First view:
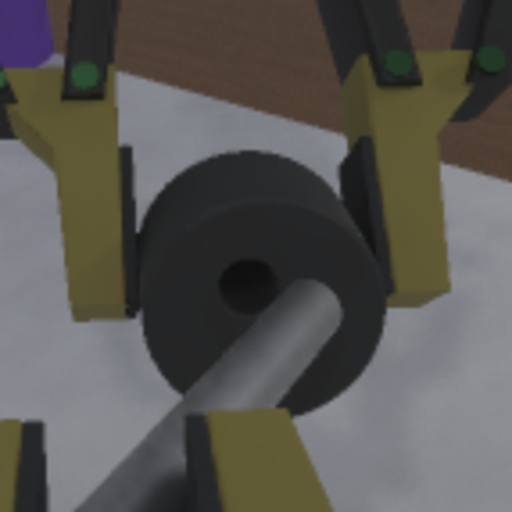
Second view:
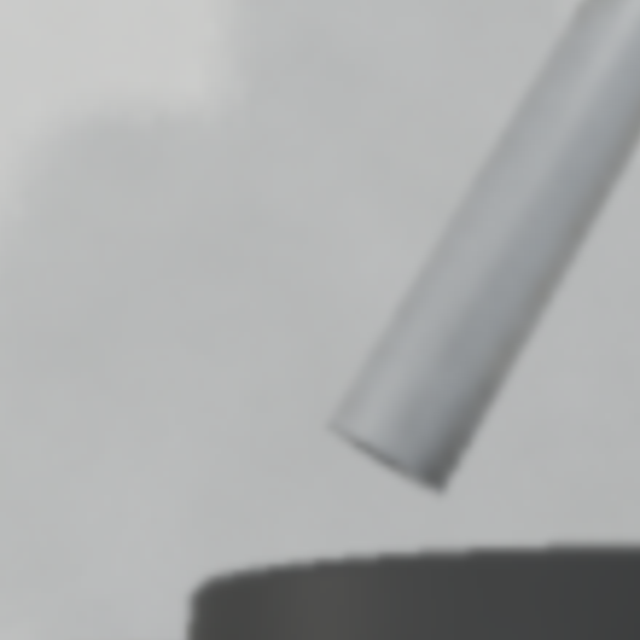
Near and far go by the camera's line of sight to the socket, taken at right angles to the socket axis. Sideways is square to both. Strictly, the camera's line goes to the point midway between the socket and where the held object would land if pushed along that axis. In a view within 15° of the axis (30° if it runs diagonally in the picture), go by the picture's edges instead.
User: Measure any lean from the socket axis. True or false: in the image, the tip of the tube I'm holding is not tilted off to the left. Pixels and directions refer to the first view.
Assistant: True

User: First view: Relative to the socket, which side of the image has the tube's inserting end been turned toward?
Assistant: Right

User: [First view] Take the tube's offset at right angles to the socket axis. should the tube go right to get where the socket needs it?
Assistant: no

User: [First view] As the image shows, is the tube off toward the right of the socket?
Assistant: Yes

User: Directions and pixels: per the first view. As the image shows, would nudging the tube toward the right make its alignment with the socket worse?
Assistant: Yes
